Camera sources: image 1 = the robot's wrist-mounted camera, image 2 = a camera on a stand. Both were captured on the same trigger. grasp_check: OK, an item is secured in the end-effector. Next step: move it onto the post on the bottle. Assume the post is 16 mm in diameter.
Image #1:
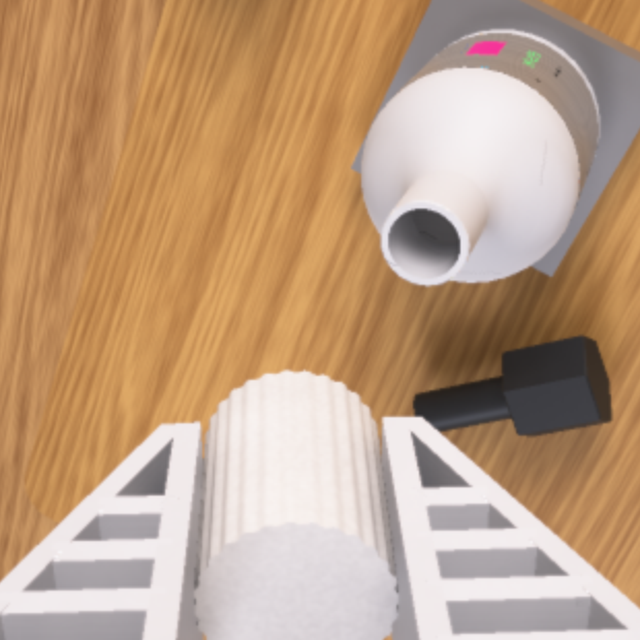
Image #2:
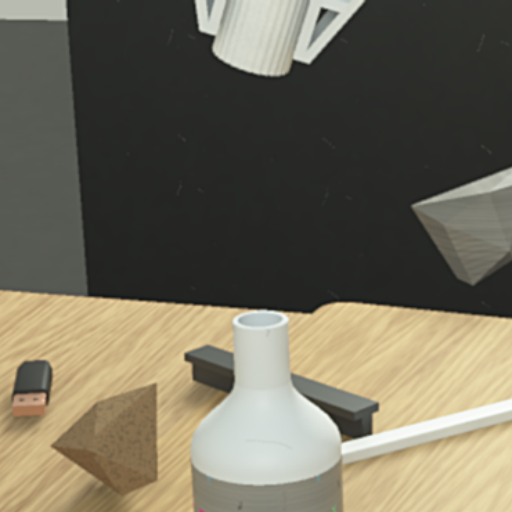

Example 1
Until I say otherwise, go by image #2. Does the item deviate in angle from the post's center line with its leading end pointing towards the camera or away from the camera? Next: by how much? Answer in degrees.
Away, 7 deg
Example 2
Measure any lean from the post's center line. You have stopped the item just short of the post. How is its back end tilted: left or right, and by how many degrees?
Right, 18°
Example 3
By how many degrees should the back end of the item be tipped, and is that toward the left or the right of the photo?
18°, toward the left.
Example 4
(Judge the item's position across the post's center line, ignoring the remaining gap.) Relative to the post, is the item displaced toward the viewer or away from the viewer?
Away from the viewer
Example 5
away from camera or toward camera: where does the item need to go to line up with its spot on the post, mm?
toward camera, 0.7 mm
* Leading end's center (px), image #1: (292, 444)
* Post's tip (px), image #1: (423, 243)
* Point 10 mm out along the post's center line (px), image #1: (410, 264)
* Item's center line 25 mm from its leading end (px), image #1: (295, 579)
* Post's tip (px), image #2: (260, 319)
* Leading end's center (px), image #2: (250, 59)
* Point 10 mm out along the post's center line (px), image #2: (258, 286)
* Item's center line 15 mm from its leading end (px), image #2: (266, 7)
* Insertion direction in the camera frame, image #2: [0.06, 0.94, 0.33]
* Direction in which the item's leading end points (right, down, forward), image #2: [-0.26, 0.86, 0.44]
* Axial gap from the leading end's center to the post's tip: 75.2 mm
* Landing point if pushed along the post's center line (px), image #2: (262, 318)
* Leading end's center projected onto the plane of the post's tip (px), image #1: (426, 240)
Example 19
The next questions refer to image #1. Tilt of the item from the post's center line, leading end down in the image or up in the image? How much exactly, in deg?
Up, 5 deg
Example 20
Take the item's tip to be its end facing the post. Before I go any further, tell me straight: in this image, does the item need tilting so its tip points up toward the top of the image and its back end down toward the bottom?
No
